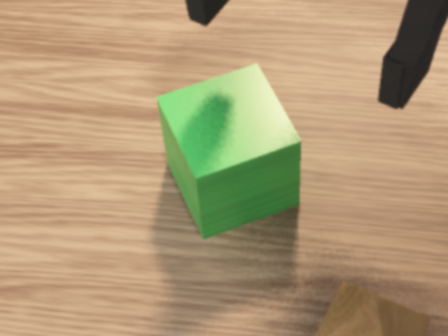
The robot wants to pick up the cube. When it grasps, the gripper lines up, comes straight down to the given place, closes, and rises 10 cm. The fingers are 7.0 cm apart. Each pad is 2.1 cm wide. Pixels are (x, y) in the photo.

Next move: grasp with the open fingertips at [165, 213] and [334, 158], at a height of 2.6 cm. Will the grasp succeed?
Yes
